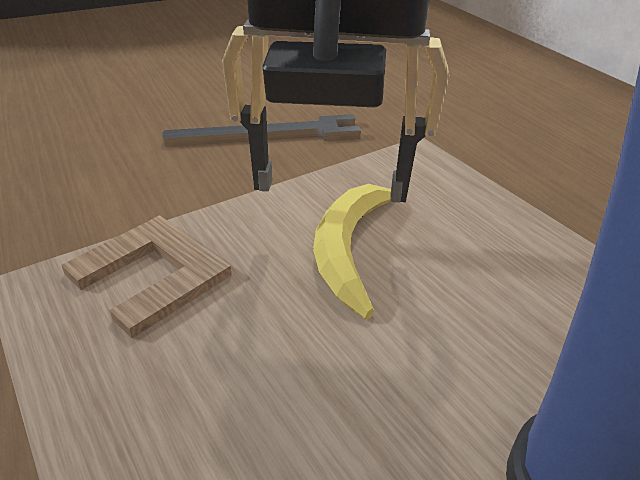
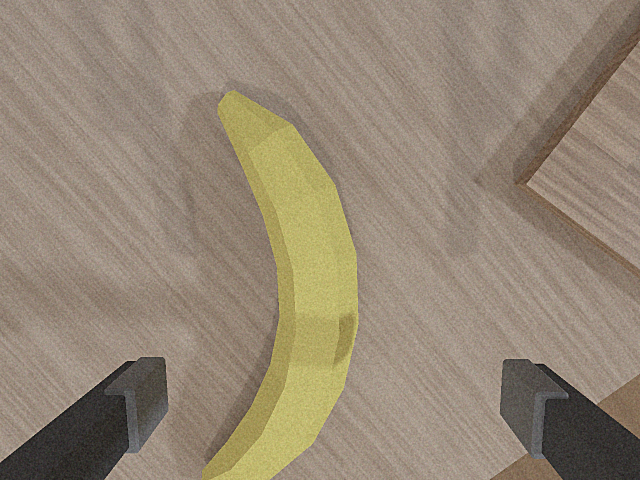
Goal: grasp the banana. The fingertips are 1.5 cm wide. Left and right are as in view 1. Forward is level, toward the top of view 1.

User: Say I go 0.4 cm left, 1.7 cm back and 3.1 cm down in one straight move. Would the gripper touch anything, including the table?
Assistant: No.
